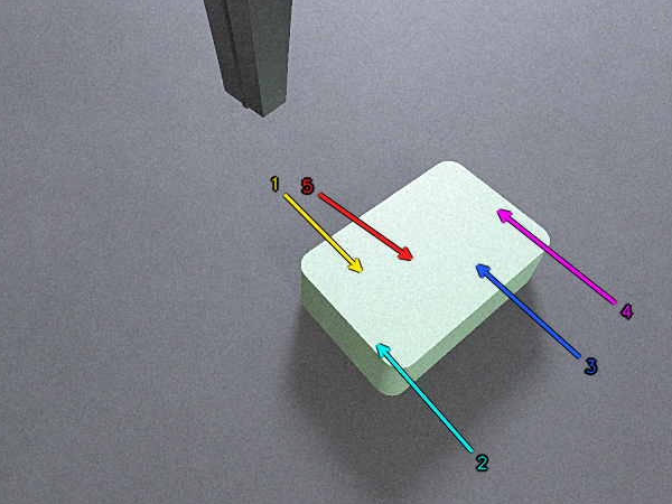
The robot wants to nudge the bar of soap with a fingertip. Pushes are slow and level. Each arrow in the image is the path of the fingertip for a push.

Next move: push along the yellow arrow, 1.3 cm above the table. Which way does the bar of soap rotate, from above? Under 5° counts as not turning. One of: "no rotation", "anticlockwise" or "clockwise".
anticlockwise
